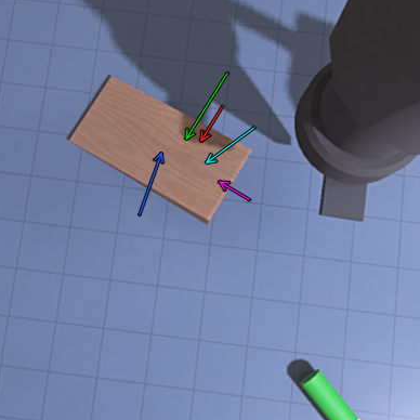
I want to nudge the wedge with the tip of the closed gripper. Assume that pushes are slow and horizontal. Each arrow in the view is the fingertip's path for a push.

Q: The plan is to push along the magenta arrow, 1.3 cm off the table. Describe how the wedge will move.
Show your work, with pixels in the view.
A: The push goes from (249, 199) to (219, 181).
In the view, it goes mostly left.
The center of mass is at (176, 157).
The push's line passes through the center of mass.
Pushing left, through the center of mass, slides it with almost no turn.
Answer: It slides along with almost no turn.
